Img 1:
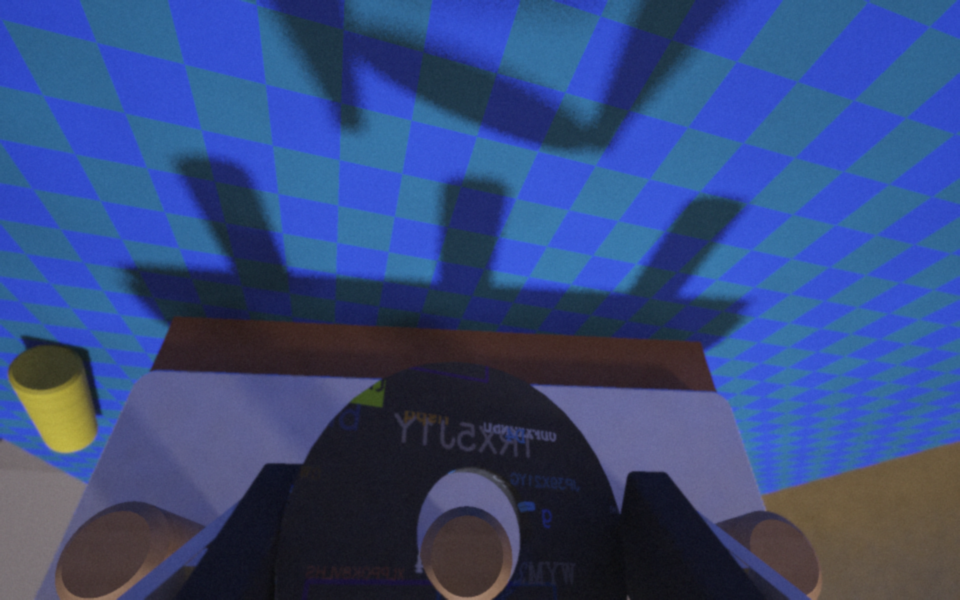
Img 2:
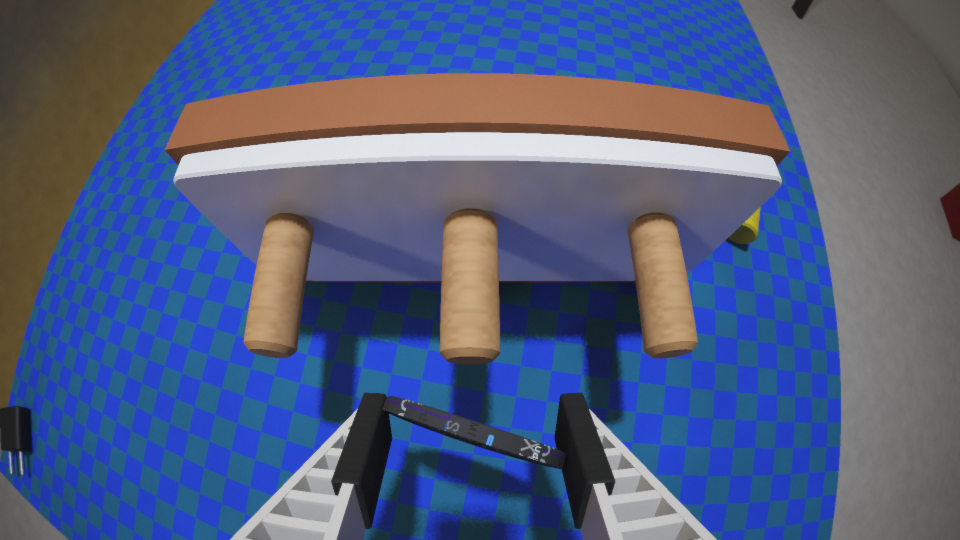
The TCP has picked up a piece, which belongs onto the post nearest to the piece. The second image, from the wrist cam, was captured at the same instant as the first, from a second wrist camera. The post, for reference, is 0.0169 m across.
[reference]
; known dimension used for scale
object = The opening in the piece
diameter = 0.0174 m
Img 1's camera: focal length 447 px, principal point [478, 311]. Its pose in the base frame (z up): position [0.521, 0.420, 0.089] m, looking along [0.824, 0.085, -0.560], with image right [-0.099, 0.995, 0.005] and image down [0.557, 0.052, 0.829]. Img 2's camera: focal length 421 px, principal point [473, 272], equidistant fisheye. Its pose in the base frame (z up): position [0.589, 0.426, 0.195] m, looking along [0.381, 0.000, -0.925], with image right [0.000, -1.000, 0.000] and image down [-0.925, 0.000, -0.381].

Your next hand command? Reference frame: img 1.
Swing the piece's tail end 19° to the left and 2° toward the top of the picture, pivoting on its leading end. Shift the piece 1.6 mm to the right and 0.7 mm toward the bottom of the picture. Then push it straight on.
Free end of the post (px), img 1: [467, 554]
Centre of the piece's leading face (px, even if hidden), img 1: [466, 535]
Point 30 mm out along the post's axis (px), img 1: [486, 528]
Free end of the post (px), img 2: [469, 360]
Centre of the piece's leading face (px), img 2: [475, 428]
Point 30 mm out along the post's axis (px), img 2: [469, 469]
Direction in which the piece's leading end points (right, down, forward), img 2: [0.32, -0.86, 0.40]
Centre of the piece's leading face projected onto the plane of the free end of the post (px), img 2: [475, 361]
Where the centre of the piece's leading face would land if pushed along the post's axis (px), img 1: [458, 550]

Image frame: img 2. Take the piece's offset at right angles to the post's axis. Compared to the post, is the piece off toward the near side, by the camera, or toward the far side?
Toward the far side, 0.7 mm.

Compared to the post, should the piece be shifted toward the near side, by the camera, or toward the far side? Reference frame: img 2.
Toward the near side, 0.7 mm.

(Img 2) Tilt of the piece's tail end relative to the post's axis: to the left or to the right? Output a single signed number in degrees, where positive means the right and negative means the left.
-19

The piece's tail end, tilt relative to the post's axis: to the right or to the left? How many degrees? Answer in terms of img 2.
19° left
